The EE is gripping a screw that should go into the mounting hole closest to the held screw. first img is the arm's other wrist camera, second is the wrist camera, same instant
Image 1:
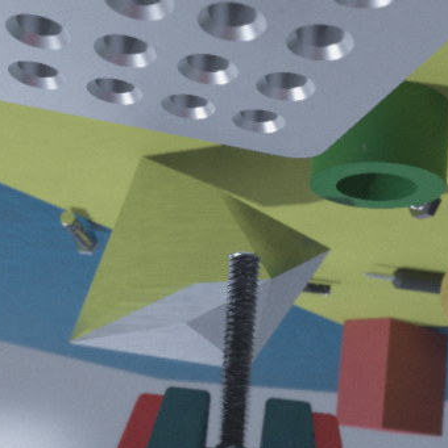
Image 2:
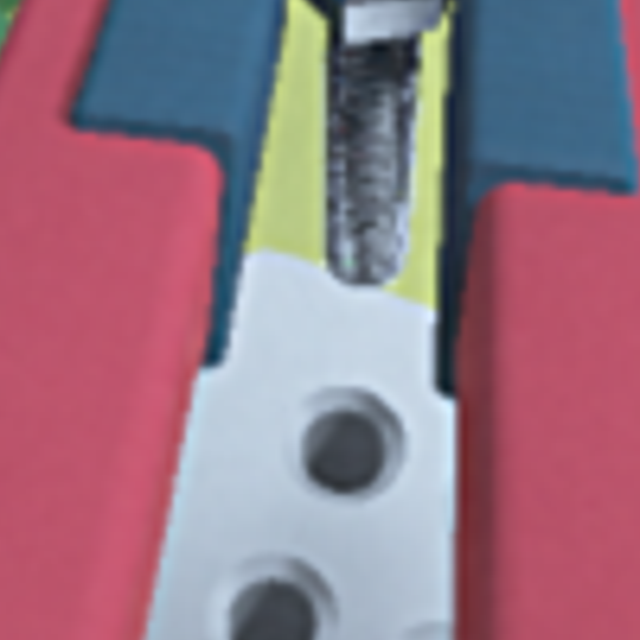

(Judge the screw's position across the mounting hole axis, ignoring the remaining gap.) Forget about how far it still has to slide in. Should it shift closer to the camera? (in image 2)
Yes
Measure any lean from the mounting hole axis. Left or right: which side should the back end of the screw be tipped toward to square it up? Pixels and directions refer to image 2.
Right
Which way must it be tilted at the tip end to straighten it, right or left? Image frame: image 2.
left
